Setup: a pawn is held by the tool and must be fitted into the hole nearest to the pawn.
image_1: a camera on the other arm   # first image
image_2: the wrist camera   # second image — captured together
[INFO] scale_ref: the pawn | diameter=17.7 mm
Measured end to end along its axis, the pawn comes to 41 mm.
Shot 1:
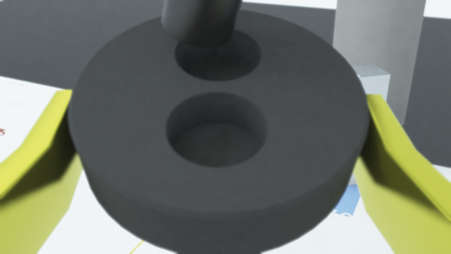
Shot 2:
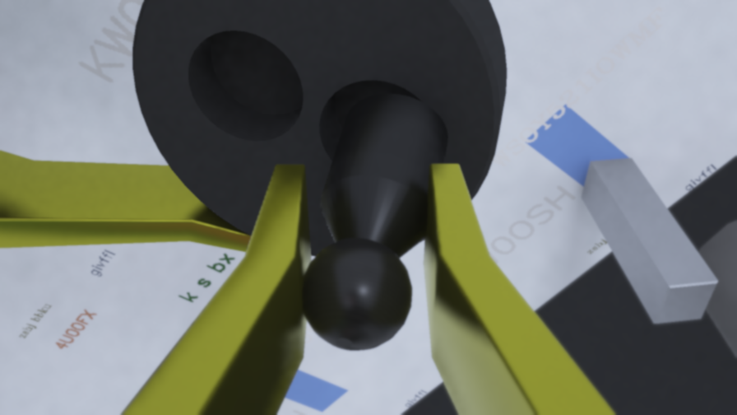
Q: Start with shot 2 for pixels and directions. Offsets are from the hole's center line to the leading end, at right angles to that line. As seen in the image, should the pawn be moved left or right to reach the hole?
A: Left

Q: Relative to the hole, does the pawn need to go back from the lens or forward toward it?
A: Back from the lens, 5 mm.

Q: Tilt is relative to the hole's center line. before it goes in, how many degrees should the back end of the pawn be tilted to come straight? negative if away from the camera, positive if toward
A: +14°

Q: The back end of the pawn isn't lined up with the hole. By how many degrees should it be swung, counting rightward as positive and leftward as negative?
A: -6°
